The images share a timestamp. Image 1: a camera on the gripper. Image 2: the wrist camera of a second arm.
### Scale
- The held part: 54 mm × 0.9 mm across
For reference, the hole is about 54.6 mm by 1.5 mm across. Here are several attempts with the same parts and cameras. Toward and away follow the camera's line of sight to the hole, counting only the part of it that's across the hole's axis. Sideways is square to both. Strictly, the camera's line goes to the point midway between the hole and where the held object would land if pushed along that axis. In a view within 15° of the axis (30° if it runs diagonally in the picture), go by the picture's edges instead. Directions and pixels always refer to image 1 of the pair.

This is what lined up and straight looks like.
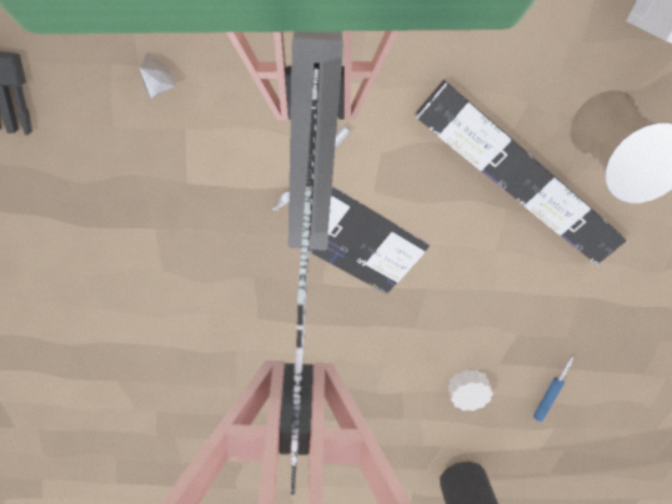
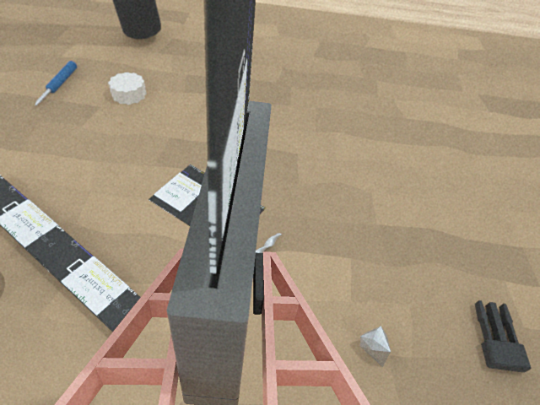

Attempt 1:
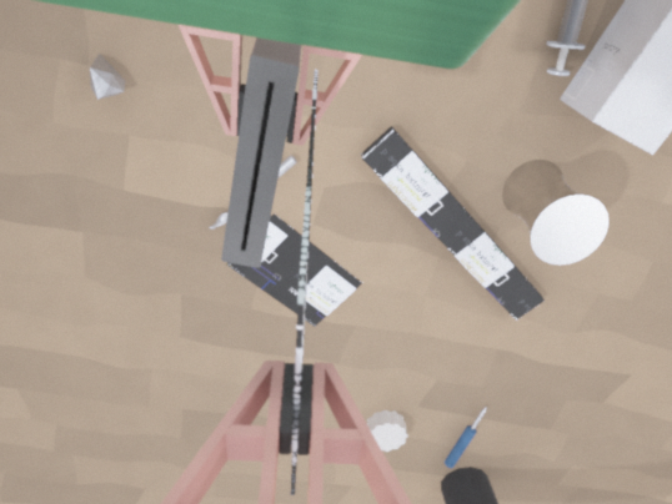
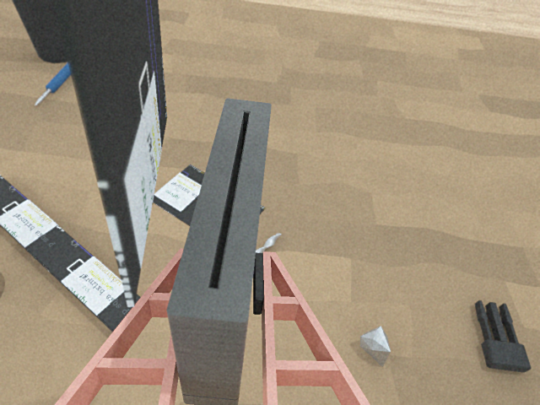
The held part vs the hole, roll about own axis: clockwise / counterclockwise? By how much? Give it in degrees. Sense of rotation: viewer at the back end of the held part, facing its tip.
10° counterclockwise
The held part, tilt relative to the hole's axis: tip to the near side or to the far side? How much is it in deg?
4° to the near side

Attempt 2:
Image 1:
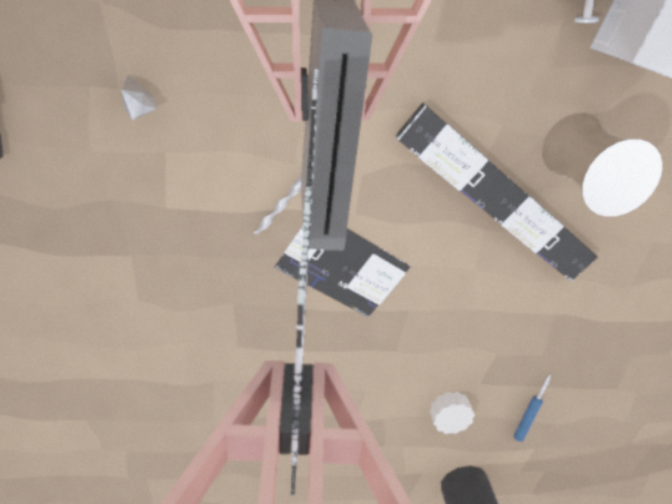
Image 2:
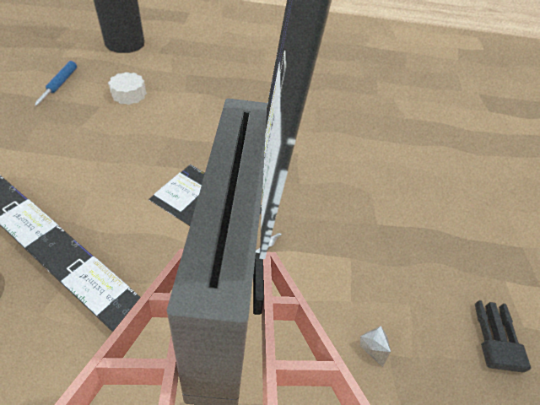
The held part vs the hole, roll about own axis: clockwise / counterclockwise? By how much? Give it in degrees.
2° counterclockwise
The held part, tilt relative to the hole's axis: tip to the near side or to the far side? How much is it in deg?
4° to the near side

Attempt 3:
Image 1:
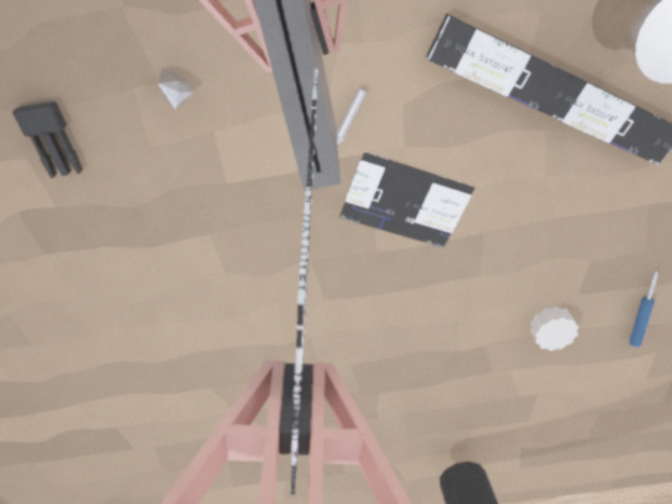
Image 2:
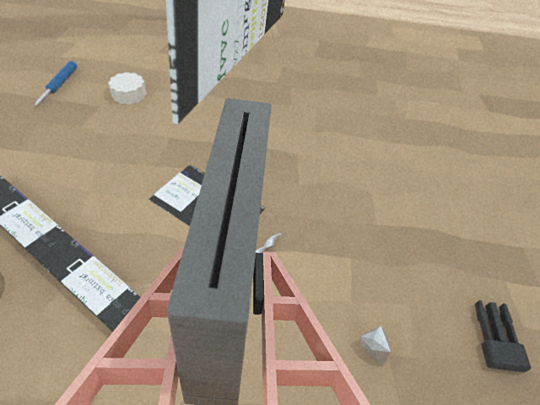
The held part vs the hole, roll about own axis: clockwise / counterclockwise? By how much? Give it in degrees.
15° clockwise
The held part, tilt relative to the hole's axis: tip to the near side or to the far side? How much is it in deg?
0°

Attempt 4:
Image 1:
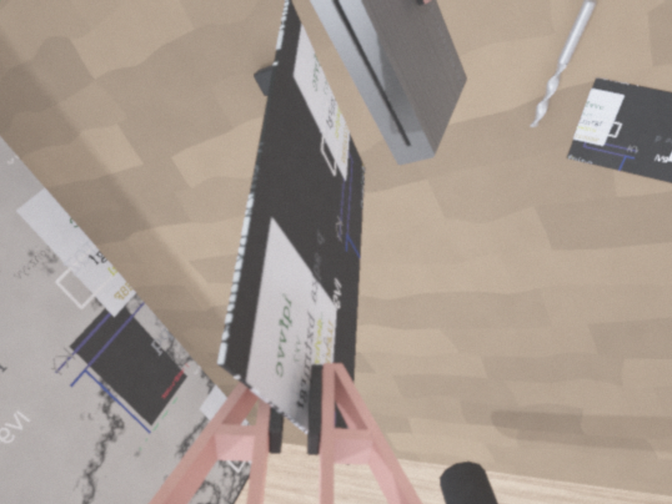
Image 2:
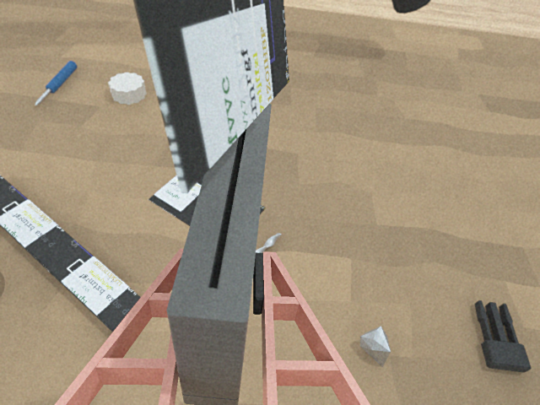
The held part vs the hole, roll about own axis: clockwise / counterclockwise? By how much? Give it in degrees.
13° clockwise

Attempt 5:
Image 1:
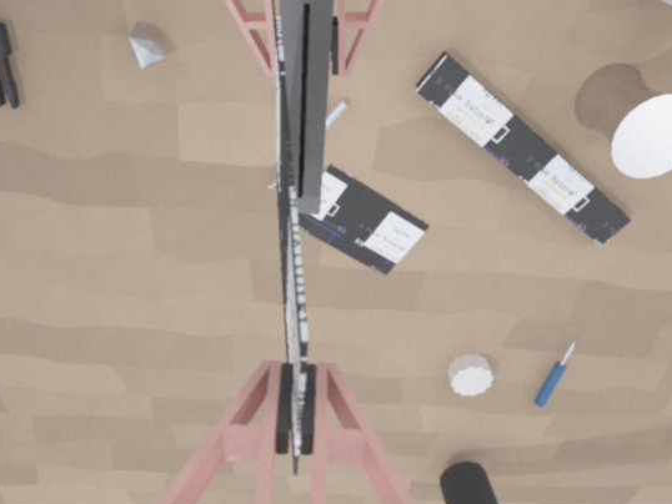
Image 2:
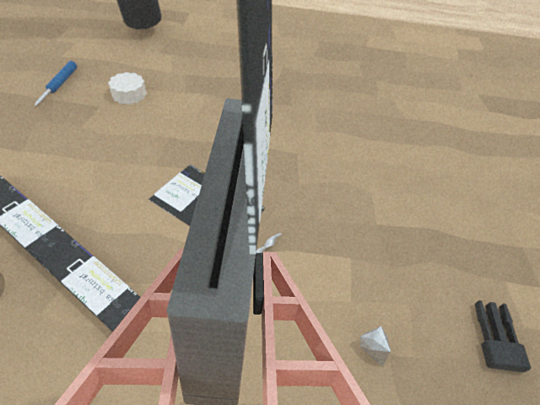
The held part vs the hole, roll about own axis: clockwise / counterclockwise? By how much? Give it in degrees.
0°
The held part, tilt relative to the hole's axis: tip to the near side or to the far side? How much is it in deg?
9° to the near side
